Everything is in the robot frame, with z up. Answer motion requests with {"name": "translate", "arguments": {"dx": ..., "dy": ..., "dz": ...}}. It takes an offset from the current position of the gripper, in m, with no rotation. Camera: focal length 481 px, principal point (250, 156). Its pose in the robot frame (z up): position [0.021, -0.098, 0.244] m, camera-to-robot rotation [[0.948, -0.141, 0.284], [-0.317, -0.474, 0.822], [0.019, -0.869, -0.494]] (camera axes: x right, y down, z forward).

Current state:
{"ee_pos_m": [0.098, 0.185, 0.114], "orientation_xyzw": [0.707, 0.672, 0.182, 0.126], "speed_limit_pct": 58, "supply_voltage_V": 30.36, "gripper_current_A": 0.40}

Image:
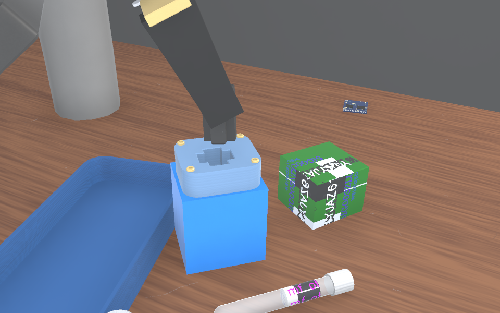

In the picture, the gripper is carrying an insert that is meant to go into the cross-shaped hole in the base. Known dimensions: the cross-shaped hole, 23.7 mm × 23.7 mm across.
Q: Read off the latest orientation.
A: [0.707, 0.672, 0.182, 0.126]
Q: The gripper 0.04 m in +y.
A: {"name": "translate", "arguments": {"dx": 0.000, "dy": 0.040, "dz": 0.000}}
